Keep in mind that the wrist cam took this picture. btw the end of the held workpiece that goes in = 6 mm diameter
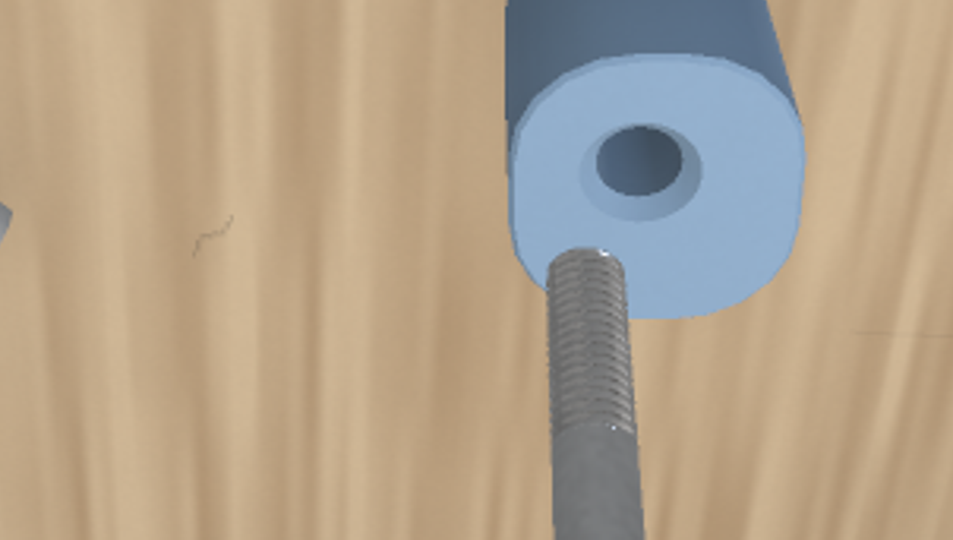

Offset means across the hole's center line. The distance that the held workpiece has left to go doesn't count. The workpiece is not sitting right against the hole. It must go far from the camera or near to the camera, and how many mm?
Near to the camera, by 2 mm.

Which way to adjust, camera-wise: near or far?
Near.

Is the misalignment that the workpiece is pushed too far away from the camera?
Yes

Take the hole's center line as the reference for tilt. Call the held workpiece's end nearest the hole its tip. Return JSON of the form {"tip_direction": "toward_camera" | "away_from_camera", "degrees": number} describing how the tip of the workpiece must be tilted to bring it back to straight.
{"tip_direction": "away_from_camera", "degrees": 5}

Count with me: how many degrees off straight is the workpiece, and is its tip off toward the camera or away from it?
5 degrees, toward the camera.

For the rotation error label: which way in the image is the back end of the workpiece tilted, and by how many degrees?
Left, 2°

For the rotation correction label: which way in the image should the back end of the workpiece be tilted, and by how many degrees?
Right, 2°

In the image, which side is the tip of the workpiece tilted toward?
Right

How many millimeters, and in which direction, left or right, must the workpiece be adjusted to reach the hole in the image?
5 mm, right
